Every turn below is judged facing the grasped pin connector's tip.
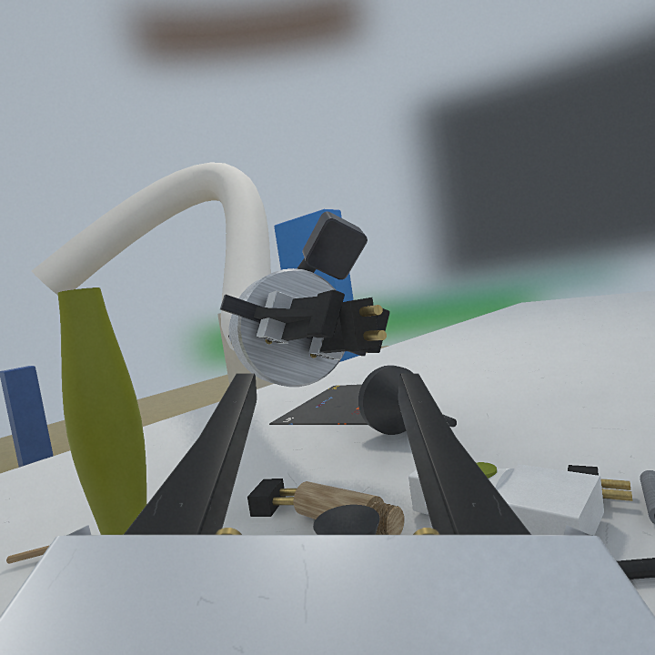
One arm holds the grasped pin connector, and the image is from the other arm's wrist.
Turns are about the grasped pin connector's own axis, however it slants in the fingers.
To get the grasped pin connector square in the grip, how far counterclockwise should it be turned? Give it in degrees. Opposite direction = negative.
-27.0
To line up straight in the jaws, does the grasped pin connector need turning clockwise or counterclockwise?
clockwise
